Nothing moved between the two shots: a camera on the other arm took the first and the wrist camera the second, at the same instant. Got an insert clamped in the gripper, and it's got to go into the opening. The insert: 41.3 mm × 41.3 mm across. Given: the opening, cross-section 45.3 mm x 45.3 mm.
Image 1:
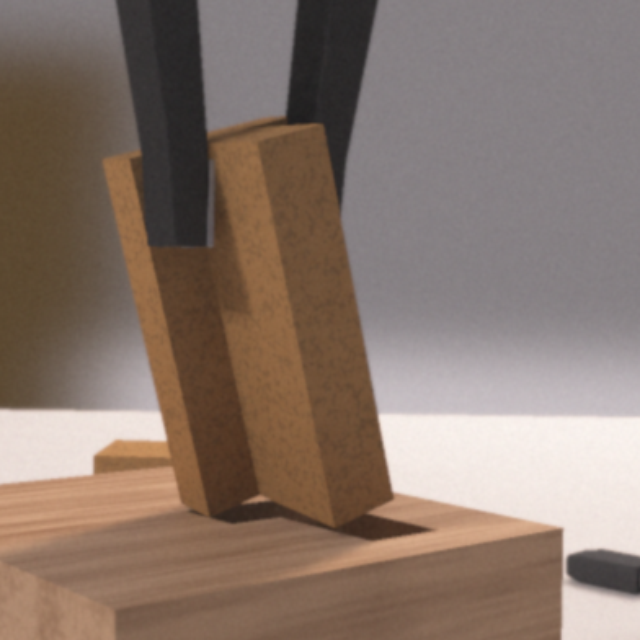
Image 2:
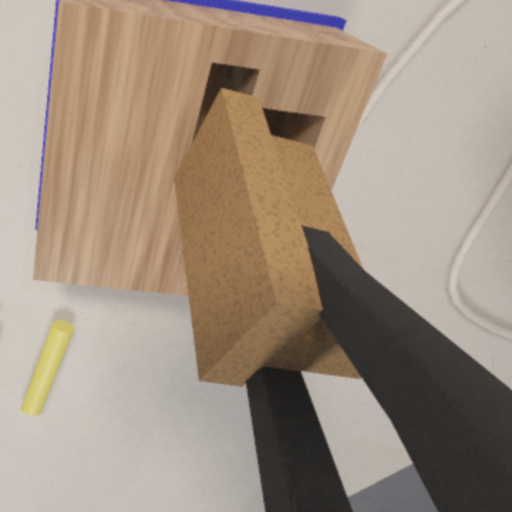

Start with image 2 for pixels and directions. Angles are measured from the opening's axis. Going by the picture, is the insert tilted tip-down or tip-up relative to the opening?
tip-up

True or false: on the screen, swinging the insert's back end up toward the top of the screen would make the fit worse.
False

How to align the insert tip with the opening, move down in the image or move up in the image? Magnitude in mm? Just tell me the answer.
up, 4 mm

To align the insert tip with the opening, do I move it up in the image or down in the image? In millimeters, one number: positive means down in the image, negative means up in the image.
-4

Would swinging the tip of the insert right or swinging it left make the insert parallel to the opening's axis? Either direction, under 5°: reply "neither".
neither

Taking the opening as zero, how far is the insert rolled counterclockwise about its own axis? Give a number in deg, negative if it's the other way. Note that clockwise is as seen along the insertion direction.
-8

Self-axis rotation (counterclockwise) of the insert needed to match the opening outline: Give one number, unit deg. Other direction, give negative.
8

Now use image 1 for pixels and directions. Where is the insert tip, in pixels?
(307, 490)

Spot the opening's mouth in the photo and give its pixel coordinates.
(330, 517)

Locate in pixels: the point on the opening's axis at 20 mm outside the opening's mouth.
(332, 424)

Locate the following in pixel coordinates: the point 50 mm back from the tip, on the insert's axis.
(262, 269)

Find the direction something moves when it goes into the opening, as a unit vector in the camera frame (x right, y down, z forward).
[-0.02, 1.00, -0.01]

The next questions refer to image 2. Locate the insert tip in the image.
(249, 148)

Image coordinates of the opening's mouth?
(257, 133)

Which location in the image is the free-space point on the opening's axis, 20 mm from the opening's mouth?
(273, 156)

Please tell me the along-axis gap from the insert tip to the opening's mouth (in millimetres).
6 mm

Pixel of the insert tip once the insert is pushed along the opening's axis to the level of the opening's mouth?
(245, 142)

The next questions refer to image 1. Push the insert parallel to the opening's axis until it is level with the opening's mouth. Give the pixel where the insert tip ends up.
(307, 516)

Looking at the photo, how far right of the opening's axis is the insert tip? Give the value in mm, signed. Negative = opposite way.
-5

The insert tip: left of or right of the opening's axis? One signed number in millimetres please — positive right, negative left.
-5
